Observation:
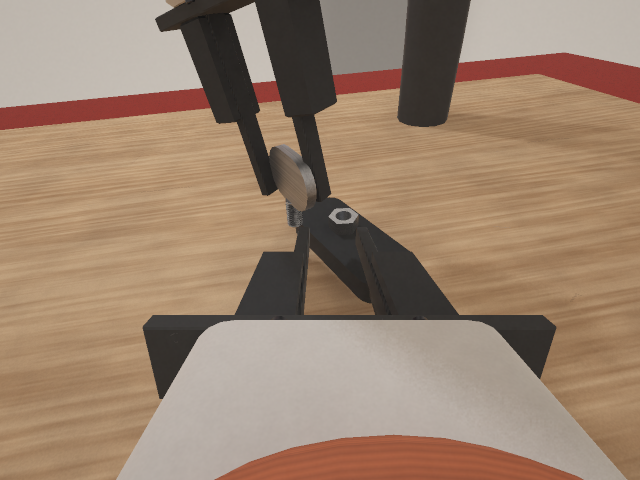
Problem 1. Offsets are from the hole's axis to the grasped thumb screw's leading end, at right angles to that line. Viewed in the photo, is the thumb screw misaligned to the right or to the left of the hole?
Left
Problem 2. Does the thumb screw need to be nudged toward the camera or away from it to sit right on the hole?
Away from it
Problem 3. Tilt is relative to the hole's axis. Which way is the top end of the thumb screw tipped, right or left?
It's tipped right.
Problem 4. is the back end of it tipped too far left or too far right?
right
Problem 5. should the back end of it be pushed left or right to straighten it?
left
